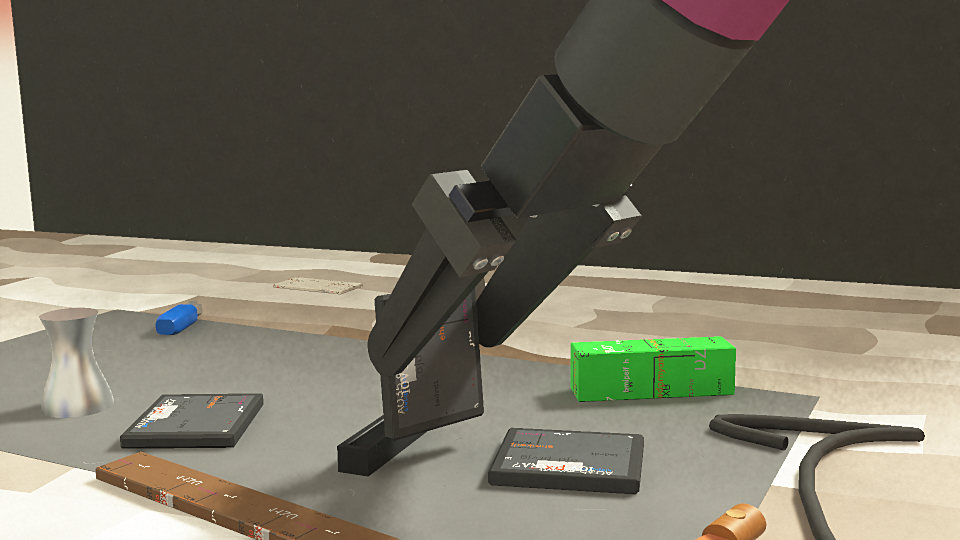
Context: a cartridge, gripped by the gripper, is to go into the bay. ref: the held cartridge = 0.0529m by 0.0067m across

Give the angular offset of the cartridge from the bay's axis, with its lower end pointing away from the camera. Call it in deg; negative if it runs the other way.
-6
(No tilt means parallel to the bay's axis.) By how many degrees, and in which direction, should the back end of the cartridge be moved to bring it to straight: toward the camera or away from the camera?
6°, toward the camera
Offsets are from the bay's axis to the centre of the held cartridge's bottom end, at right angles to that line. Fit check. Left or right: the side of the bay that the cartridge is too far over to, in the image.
Right
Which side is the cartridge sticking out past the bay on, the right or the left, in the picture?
right
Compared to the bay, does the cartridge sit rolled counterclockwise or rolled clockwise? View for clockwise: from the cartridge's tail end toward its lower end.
clockwise
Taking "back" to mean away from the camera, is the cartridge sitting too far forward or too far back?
too far forward
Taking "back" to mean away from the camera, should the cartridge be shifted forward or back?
back
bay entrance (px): [385, 424]
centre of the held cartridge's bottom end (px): [436, 427]
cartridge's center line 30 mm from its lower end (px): [431, 360]
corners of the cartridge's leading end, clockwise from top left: [388, 439], [475, 414], [481, 415], [394, 441]
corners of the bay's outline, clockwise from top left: [347, 444], [404, 405], [420, 407], [364, 446]
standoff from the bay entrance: 1.9 mm
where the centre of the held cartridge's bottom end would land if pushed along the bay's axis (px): [436, 431]
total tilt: 6 degrees
